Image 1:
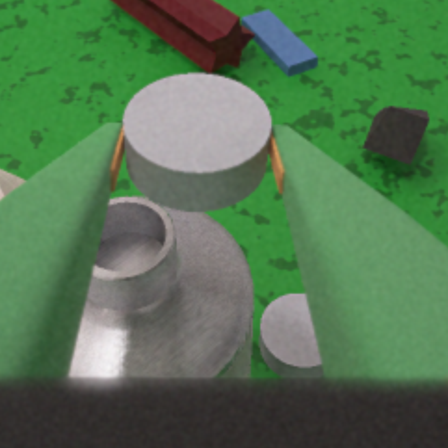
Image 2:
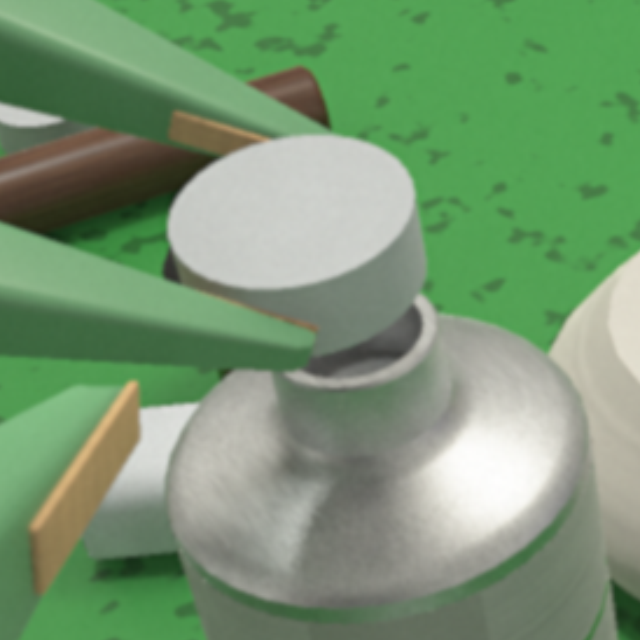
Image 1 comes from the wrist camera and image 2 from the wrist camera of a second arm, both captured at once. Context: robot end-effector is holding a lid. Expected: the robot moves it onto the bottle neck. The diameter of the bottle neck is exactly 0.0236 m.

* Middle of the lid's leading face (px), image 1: (196,158)
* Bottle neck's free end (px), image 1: (123,235)
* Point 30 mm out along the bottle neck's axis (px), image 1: (108,139)
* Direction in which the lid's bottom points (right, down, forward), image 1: [-0.03, 0.77, 0.63]
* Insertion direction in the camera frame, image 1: [0.01, 0.76, 0.65]
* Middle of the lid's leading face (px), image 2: (308,279)
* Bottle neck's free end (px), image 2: (352,332)
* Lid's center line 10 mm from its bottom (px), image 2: (293,215)
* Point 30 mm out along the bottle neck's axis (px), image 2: (312,148)
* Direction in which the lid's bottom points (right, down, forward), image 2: [0.06, 0.75, 0.65]
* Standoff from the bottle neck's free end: 22.3 mm
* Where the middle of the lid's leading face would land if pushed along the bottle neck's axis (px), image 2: (339,416)
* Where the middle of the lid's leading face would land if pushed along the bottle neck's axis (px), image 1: (199,227)
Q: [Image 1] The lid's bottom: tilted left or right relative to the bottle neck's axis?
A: Left
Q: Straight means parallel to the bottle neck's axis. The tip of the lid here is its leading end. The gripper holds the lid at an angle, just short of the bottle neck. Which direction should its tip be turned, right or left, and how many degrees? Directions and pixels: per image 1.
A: Right, 2 degrees
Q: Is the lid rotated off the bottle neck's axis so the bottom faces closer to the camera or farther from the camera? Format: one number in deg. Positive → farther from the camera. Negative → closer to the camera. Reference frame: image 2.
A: 2
